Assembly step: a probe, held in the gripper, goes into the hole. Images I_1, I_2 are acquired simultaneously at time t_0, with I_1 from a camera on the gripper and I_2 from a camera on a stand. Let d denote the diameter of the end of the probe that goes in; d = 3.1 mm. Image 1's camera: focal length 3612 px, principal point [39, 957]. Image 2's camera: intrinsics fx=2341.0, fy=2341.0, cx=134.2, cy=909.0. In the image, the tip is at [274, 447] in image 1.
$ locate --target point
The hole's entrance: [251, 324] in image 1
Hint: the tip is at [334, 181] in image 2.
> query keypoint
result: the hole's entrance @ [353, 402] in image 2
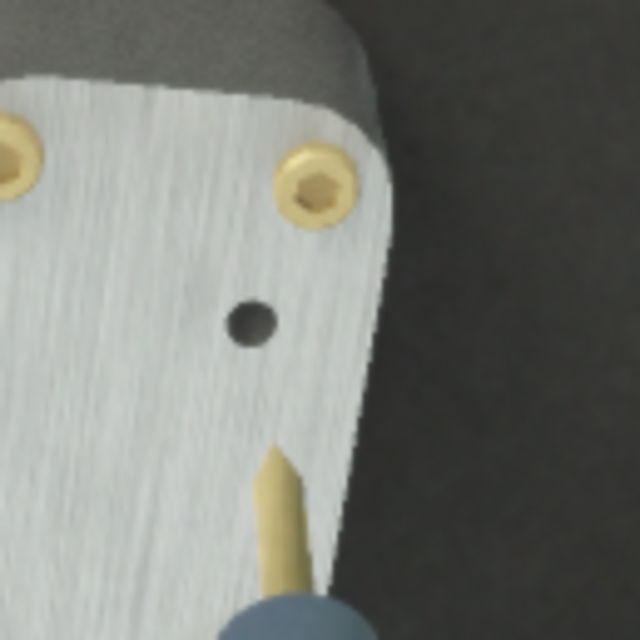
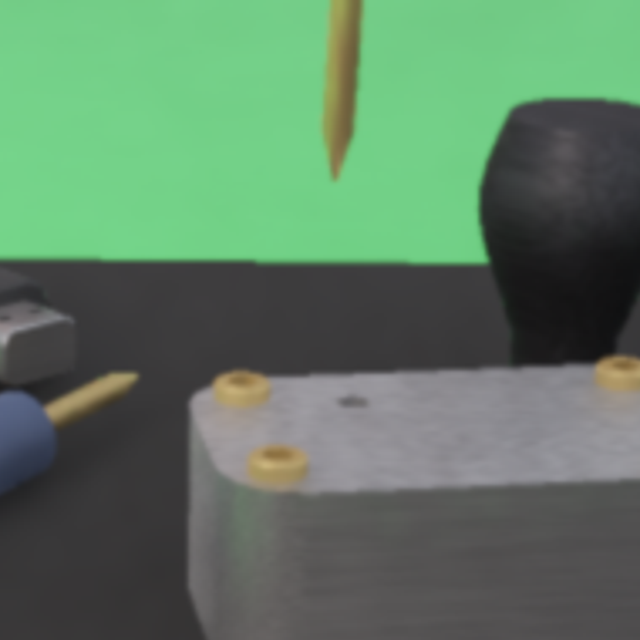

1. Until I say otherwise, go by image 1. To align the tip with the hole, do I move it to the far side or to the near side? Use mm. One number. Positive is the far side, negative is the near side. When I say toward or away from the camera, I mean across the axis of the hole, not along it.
2.8
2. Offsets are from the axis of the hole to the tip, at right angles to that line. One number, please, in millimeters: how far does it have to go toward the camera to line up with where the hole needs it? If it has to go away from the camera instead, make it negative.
-2.8 mm
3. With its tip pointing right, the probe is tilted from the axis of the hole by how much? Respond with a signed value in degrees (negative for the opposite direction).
0.6
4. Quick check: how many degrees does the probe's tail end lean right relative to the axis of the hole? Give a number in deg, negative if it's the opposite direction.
-0.6
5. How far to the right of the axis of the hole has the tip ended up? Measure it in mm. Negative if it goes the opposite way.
0.5
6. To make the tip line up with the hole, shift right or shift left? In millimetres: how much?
0.5 mm left
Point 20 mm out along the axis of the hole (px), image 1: [268, 474]
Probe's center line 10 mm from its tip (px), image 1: [282, 533]
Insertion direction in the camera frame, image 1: [-0.01, -0.61, 0.79]
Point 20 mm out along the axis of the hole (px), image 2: [363, 197]
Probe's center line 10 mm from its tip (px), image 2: [342, 70]
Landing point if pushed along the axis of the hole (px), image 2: [325, 403]
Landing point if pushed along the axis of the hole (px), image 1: [255, 285]
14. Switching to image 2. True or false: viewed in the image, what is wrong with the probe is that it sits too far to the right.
False
